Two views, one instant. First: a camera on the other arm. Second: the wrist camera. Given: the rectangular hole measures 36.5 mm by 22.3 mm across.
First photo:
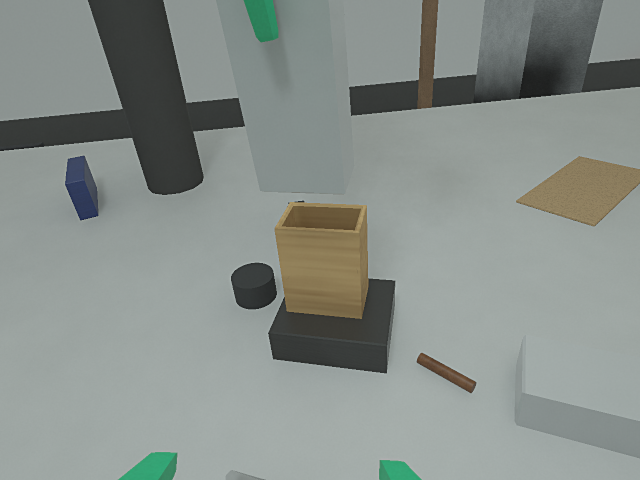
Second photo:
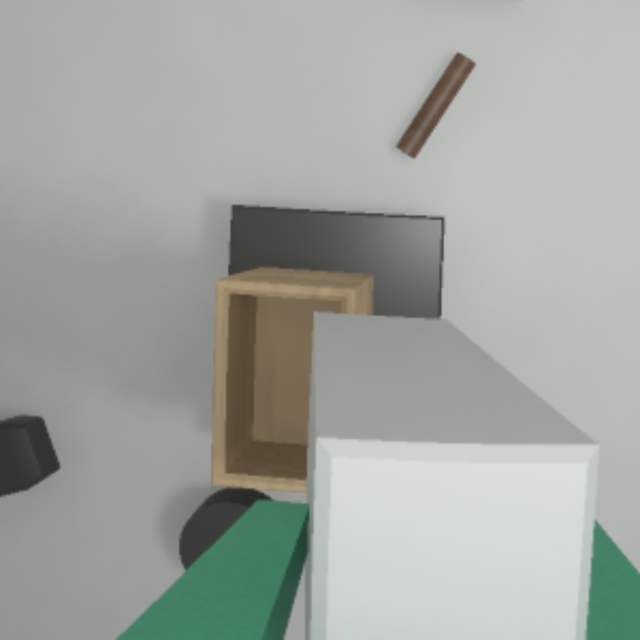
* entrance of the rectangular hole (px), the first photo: [321, 215]
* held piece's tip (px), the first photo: [308, 180]
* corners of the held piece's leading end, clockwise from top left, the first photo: [278, 168], [351, 169], [342, 194], [264, 191]
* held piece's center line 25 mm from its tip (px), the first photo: [300, 125]
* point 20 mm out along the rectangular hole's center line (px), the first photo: [318, 179]
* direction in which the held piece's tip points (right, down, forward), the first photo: [0.11, 0.77, 0.63]
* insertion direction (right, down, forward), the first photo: [0.07, 0.84, 0.53]
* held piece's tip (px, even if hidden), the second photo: [375, 421]
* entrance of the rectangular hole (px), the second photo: [281, 389]
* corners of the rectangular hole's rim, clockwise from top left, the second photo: [228, 293], [341, 301], [335, 483], [223, 474]
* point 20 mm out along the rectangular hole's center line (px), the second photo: [264, 407]
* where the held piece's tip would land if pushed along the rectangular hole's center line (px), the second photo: [384, 393]
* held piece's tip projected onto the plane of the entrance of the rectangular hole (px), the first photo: [313, 237]
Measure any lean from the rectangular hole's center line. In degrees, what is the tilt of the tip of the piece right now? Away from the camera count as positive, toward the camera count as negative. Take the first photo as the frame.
+7°
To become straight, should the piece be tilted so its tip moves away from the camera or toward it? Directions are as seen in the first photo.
It should be tilted so its tip moves toward the camera.
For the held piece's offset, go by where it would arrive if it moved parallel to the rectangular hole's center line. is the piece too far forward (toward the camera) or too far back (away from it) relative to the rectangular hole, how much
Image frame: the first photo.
too far forward, 19.5 mm
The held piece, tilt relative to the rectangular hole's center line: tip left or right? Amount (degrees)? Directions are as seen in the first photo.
right, 2°
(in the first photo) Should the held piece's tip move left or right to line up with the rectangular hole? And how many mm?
right, 4.7 mm
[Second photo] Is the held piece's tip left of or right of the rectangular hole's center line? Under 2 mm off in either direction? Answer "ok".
right
